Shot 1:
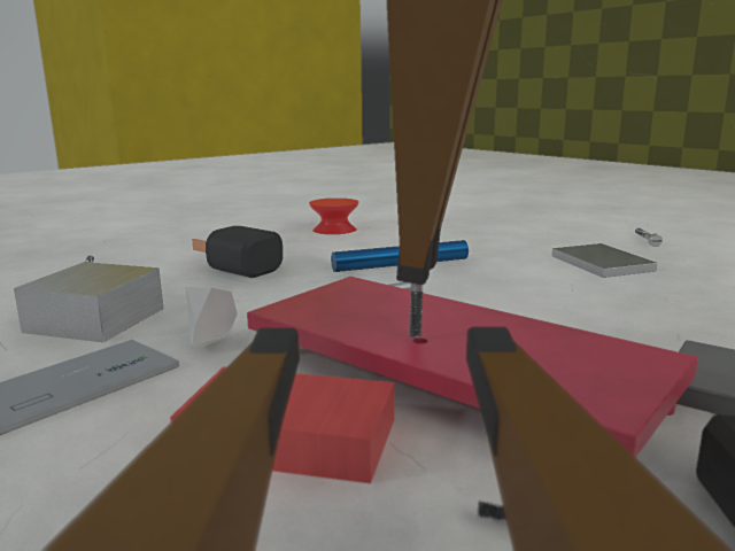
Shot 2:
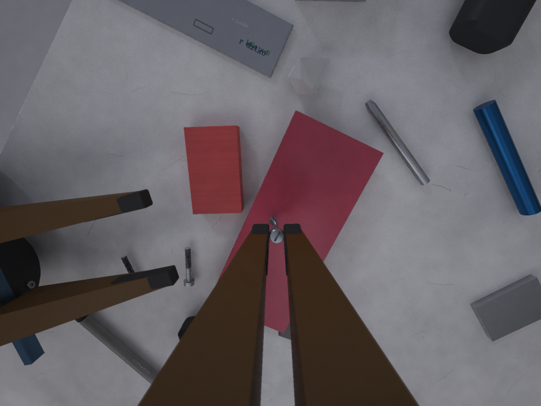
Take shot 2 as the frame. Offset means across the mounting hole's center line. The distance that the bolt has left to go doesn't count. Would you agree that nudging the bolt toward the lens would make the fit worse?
Yes
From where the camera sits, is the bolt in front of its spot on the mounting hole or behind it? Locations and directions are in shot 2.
in front
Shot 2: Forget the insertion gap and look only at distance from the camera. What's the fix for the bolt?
Move it away from the camera.
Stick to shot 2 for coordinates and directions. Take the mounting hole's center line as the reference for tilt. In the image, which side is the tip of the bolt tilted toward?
Left
